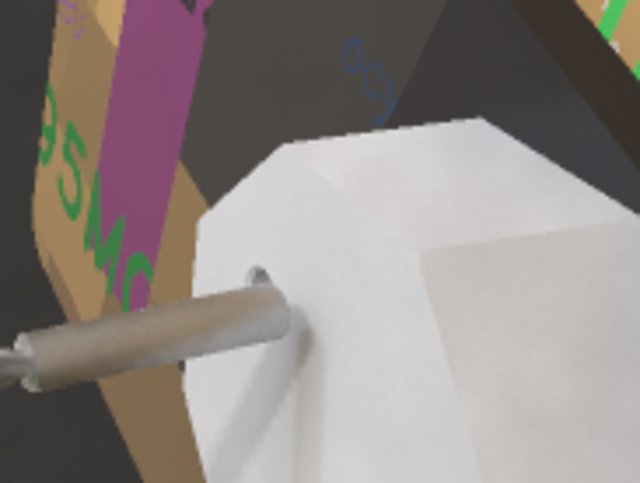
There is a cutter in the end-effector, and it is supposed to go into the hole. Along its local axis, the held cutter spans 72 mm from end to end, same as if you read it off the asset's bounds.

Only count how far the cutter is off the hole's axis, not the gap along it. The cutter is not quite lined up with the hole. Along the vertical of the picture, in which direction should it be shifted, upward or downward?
Upward
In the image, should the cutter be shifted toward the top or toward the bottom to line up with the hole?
Toward the top
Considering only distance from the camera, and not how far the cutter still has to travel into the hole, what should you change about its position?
Move it farther from the camera
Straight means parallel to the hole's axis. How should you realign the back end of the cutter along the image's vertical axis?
Tilt it up
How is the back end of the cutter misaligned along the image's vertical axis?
Tilted down
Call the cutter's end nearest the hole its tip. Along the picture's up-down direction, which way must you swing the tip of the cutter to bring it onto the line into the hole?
Downward
